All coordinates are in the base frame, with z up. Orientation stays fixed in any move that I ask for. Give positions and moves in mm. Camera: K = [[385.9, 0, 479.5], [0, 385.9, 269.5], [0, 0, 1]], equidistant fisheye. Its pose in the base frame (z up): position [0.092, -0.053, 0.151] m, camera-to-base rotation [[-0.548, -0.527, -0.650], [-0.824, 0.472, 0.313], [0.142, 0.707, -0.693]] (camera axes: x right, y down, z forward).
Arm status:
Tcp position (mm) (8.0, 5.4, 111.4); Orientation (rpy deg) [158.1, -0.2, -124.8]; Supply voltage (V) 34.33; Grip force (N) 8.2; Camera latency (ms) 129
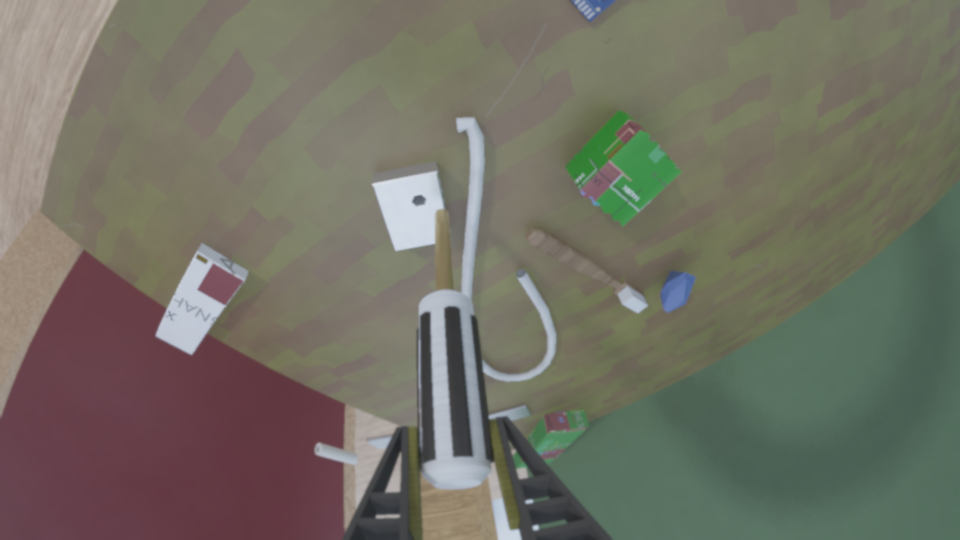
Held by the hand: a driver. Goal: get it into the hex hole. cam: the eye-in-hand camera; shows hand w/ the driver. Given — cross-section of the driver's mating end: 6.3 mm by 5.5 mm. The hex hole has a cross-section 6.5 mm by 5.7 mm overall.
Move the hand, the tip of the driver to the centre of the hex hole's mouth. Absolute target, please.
(14.3, 12.4, 102.4)
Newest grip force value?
8.2 N
